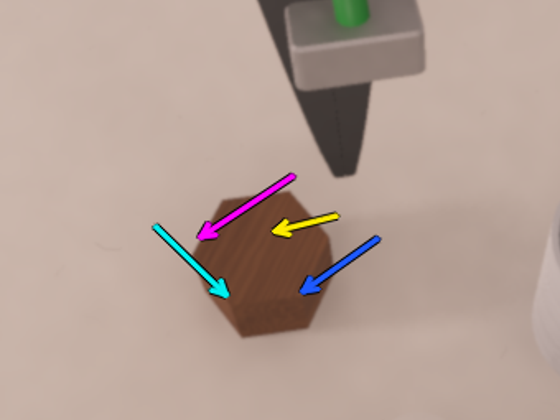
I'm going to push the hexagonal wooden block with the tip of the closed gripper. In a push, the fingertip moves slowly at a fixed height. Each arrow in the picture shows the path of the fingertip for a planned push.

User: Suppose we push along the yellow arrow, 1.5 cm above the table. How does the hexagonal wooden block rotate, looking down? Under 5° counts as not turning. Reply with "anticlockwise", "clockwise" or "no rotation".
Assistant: anticlockwise
